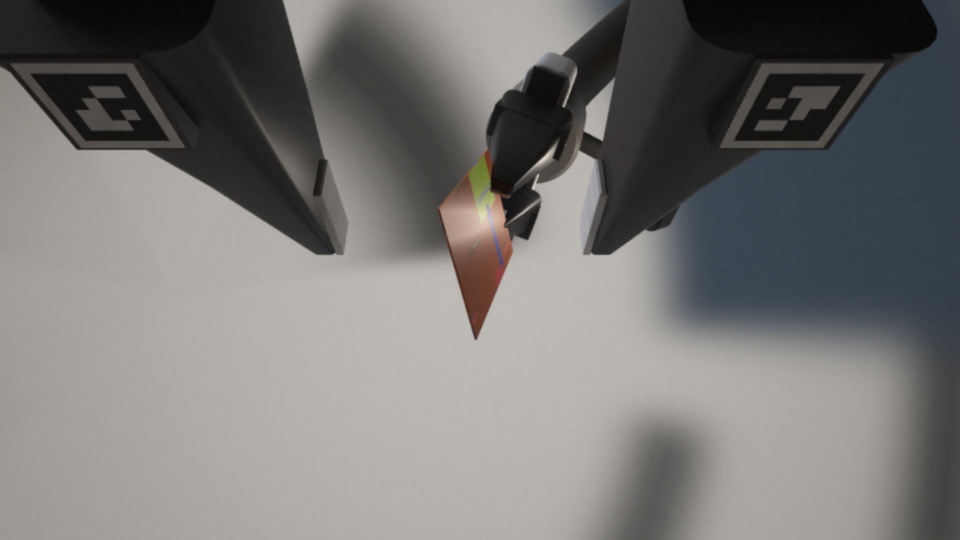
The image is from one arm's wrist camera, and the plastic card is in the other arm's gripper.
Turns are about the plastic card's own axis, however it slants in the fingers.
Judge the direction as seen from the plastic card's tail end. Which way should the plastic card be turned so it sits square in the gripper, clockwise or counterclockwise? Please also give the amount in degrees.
counterclockwise, 31.7°
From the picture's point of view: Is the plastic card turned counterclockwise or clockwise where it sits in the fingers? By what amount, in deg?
counterclockwise, 31.7°
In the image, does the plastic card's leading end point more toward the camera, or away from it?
toward
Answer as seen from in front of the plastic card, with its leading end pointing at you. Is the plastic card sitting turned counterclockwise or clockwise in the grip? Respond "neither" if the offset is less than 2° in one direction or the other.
counterclockwise
